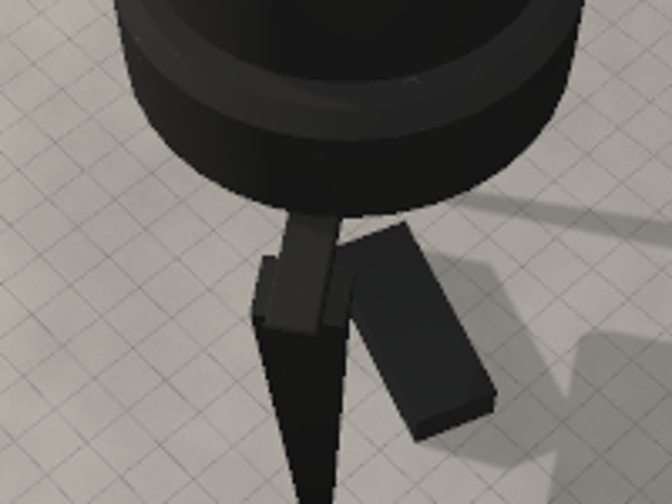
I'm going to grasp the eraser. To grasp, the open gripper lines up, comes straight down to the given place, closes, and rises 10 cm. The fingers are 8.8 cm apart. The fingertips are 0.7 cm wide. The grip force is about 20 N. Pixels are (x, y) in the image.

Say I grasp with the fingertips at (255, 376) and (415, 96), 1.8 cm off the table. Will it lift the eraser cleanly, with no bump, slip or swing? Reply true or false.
false
